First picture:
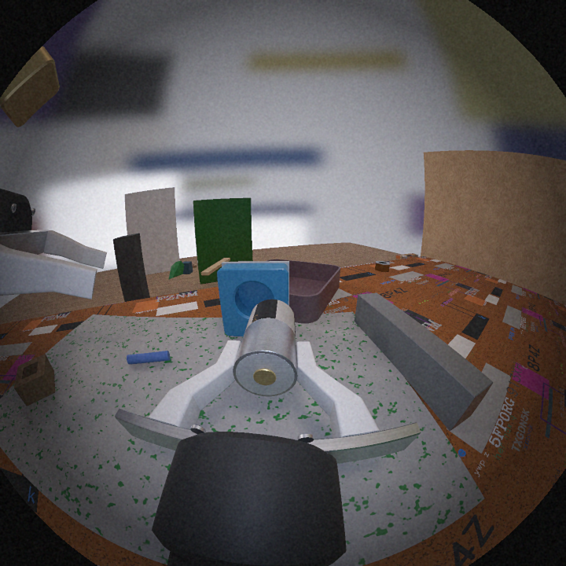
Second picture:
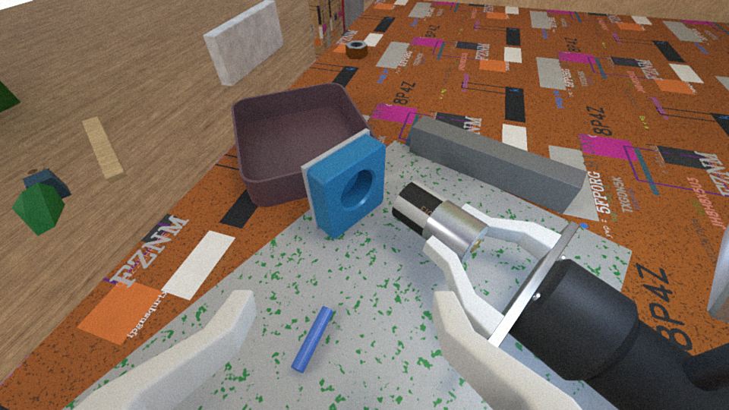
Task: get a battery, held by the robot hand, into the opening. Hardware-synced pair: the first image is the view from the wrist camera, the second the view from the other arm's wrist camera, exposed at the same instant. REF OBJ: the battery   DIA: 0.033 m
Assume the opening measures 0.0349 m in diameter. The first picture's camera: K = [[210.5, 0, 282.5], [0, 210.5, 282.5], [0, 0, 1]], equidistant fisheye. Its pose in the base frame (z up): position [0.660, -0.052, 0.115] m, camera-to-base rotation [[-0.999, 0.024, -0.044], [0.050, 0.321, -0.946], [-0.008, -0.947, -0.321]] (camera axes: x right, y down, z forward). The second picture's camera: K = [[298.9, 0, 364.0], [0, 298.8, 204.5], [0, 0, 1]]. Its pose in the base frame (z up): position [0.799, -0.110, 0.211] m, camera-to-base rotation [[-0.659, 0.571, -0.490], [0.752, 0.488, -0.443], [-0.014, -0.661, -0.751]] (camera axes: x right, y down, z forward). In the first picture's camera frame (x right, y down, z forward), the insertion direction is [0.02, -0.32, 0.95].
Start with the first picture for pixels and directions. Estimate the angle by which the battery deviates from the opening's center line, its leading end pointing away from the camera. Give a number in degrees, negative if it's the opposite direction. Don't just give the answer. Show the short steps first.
If it were straight, the battery would be seen about 29° from end-on
It's seen about 29° from end-on
Its rear end leans 29 - 29 = 0°
Final answer: 0

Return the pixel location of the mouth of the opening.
(253, 301)

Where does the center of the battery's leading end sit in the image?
(272, 319)

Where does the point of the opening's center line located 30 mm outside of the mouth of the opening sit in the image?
(247, 316)

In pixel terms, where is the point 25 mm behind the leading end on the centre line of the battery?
(270, 337)

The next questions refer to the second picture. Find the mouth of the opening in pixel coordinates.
(358, 190)

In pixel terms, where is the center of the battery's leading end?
(405, 198)

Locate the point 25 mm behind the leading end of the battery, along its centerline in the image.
(431, 216)

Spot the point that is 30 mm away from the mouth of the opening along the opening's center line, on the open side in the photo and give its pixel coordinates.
(386, 210)

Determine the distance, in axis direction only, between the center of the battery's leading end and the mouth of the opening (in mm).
32.2

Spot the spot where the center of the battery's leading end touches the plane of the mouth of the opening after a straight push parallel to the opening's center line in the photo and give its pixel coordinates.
(375, 178)

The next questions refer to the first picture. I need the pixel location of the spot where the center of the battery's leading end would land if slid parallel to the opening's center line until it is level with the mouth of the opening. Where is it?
(275, 301)
